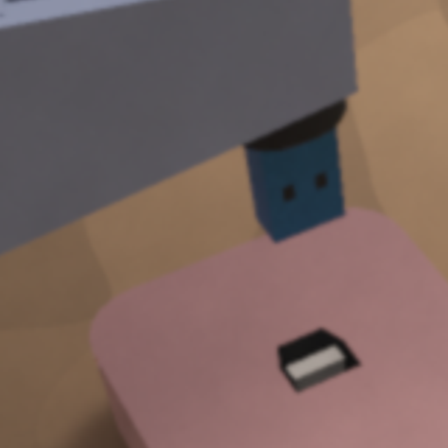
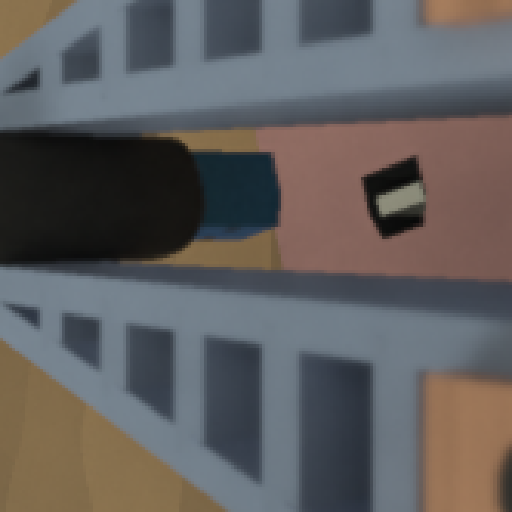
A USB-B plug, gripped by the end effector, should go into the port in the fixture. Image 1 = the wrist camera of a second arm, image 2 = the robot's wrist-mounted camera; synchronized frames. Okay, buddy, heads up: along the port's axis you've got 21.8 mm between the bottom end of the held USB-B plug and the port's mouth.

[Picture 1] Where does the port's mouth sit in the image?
(314, 357)
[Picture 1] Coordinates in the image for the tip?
(294, 211)
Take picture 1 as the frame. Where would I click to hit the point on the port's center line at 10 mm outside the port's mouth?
(306, 295)
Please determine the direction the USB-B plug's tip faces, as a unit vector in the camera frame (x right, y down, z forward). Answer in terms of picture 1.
[0.04, 0.60, 0.80]
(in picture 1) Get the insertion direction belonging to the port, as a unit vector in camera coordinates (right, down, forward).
[0.04, 0.60, 0.80]
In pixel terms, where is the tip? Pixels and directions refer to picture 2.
(254, 198)
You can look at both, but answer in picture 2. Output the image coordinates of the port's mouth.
(395, 199)
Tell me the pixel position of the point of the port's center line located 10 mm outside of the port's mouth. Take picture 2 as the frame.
(334, 198)
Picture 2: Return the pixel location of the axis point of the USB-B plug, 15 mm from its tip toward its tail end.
(141, 198)
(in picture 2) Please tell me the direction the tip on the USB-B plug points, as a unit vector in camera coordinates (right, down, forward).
[0.81, 0.00, 0.58]
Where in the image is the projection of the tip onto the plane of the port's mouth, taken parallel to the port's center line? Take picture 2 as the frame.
(395, 199)
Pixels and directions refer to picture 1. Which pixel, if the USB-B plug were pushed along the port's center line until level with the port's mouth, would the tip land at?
(314, 357)
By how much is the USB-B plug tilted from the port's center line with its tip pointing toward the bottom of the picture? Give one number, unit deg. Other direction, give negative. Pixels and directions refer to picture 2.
0
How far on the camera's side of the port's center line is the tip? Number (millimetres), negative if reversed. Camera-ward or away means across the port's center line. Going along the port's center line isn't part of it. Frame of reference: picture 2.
0.0
